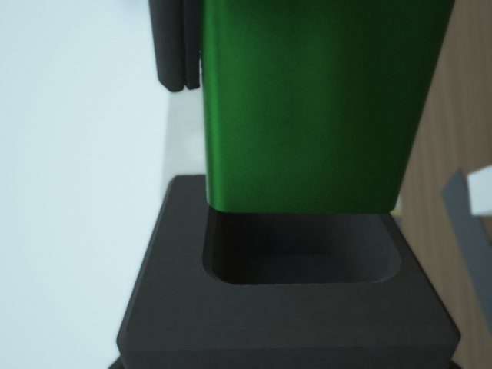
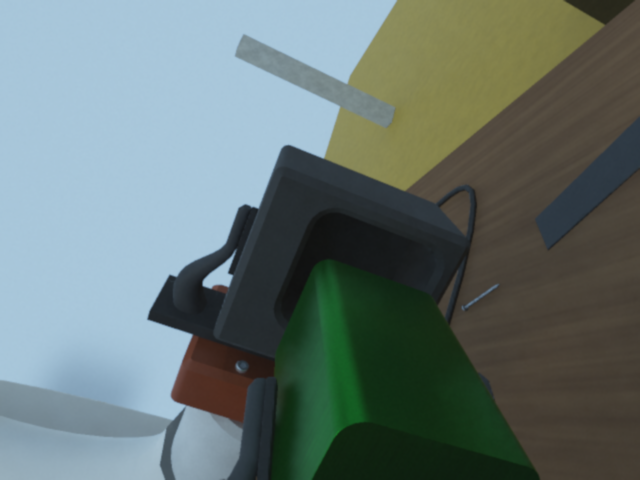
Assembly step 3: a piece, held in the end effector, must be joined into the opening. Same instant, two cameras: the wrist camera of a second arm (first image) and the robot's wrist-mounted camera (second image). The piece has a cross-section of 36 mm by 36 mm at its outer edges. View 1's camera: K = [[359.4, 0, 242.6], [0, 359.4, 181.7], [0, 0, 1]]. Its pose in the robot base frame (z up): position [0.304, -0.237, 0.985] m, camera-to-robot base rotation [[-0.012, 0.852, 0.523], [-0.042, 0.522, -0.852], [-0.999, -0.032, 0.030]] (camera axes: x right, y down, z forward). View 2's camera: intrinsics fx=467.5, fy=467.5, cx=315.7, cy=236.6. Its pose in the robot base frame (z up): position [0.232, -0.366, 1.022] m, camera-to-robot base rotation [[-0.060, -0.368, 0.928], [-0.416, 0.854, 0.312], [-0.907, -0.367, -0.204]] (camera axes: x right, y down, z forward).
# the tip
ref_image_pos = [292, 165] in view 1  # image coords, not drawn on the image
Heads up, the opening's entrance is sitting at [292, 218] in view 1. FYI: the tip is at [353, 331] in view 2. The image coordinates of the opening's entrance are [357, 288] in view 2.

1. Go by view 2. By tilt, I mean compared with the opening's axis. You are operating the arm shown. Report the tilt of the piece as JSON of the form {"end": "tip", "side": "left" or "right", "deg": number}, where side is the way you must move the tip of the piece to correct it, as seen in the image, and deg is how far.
{"end": "tip", "side": "right", "deg": 2}
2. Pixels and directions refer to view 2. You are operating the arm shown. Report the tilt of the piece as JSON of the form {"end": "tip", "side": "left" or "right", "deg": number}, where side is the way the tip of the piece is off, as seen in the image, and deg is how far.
{"end": "tip", "side": "left", "deg": 2}
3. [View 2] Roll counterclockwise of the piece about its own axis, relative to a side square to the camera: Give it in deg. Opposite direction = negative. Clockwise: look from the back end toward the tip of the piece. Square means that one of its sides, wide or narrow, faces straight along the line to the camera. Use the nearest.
-36
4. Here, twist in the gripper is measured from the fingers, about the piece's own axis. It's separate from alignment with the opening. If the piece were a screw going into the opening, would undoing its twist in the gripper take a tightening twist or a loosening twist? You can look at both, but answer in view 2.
It would take a loosening twist of 25 degrees.
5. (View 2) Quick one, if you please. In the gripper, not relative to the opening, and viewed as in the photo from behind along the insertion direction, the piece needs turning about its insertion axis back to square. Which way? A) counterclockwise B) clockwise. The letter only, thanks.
A
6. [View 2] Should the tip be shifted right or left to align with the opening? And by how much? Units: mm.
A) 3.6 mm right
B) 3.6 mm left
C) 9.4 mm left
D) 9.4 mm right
A
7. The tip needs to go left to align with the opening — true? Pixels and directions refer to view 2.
no
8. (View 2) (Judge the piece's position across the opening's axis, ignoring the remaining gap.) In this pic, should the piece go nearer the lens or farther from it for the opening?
Nearer
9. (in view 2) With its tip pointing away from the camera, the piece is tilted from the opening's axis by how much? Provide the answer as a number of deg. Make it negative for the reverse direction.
-2
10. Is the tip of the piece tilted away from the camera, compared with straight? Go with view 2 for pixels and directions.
No
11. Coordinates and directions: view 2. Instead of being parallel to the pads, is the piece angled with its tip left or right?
left
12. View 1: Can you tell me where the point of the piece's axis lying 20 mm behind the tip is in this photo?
[301, 74]
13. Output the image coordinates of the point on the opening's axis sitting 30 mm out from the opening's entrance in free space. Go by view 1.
[298, 107]
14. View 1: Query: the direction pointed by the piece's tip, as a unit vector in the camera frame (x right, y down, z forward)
[-0.01, 0.85, 0.52]
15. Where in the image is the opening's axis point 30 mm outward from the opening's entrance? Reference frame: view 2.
[370, 343]
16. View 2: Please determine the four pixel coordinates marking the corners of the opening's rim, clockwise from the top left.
[322, 207], [446, 255], [389, 360], [273, 321]
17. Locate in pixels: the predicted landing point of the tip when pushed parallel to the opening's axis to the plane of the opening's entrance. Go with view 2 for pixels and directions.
[348, 299]
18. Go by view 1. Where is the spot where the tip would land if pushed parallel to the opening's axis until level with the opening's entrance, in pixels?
[290, 229]
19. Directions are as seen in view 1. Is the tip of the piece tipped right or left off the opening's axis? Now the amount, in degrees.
3° left
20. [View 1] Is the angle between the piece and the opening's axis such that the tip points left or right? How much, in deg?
3° left
